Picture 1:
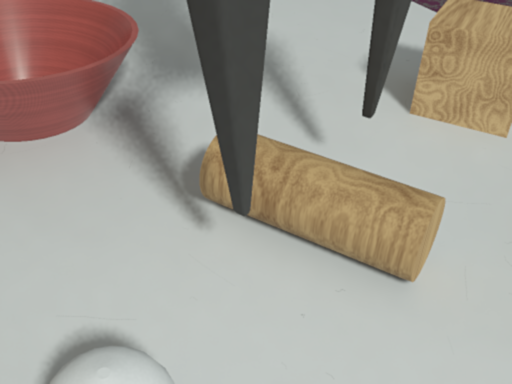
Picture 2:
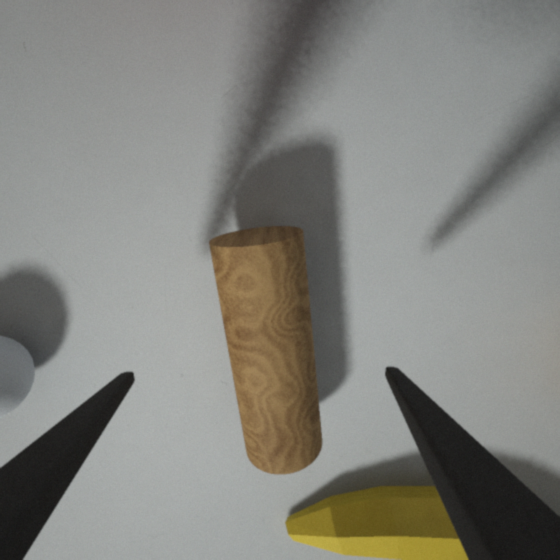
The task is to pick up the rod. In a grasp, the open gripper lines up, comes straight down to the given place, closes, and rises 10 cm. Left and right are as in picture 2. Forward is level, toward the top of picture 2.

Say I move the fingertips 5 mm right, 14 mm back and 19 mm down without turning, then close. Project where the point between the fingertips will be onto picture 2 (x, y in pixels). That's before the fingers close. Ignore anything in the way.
(274, 376)

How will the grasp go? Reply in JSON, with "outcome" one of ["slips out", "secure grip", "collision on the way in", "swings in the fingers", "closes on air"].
{"outcome": "secure grip"}

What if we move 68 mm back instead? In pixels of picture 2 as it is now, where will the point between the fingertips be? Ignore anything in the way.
(262, 511)

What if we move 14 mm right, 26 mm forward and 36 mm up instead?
(303, 365)

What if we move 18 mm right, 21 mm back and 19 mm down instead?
(305, 391)

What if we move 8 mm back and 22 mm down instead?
(263, 360)

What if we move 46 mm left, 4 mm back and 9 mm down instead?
(145, 369)

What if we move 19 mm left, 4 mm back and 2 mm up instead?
(206, 386)
